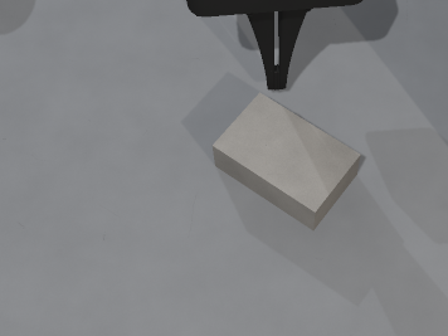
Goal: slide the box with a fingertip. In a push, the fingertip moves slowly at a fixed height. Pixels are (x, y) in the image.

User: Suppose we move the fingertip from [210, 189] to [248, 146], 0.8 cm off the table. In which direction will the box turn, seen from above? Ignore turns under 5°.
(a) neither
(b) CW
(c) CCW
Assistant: b
